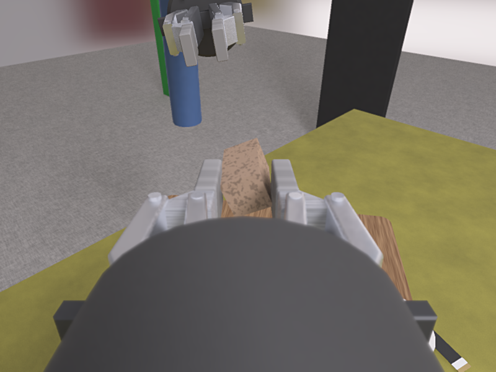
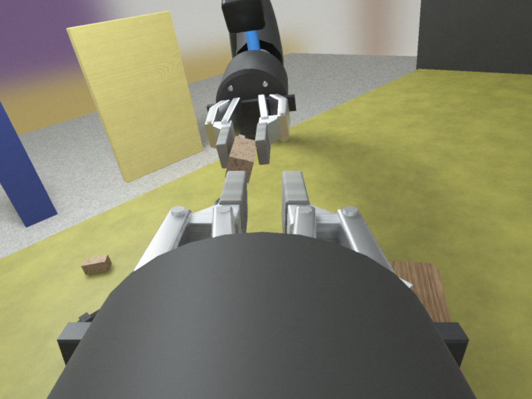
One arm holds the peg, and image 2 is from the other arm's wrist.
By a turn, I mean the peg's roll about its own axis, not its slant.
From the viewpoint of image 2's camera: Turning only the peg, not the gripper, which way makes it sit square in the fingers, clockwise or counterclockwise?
Counterclockwise
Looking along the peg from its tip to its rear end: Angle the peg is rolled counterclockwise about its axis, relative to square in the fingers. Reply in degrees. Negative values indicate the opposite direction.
-21
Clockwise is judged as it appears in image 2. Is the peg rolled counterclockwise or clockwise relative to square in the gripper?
Clockwise
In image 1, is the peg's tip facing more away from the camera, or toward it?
Away
